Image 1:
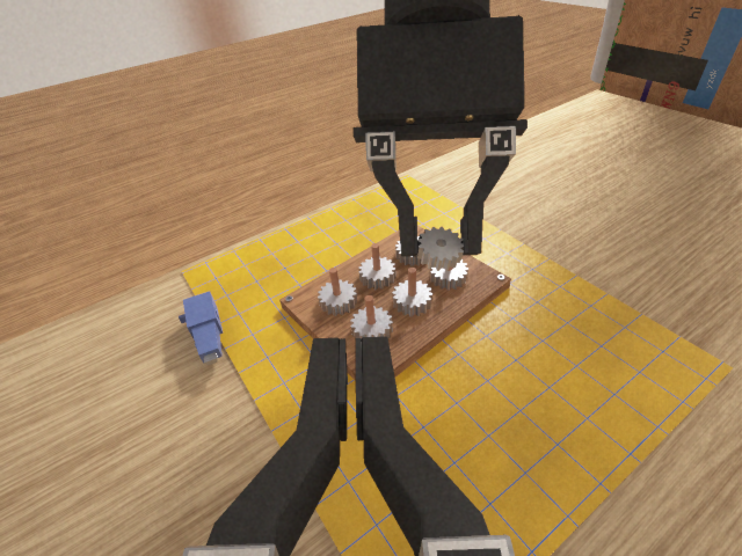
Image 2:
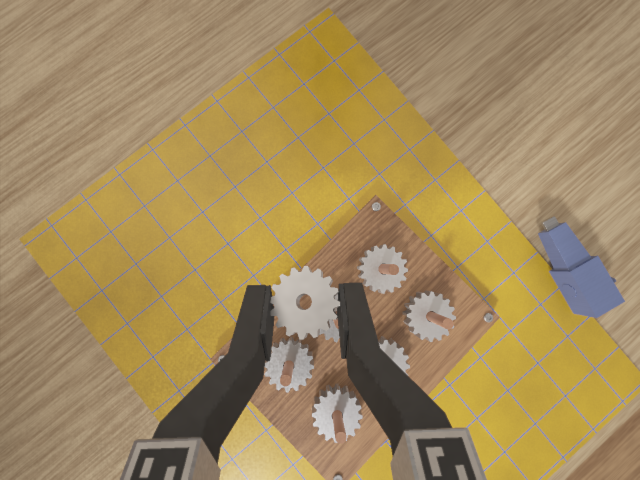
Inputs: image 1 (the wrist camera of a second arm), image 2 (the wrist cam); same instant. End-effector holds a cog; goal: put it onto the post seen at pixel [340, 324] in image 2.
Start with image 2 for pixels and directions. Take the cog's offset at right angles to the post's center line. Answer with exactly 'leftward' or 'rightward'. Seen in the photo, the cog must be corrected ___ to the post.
rightward

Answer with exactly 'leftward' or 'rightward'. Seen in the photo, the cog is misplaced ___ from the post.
leftward

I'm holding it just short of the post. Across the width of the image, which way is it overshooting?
To the left.

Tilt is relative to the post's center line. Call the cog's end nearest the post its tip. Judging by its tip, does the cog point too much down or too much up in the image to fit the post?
down

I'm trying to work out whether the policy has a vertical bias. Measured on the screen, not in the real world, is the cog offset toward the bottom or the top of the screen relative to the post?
Top

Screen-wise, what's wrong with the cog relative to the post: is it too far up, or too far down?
It's too far up on the screen.

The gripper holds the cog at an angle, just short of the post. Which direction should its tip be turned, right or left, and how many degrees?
Left, 7 degrees

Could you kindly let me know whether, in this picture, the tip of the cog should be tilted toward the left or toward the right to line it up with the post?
The tip should be tilted toward the left.

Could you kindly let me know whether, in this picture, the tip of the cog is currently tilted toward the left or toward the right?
The tip is tilted toward the right.
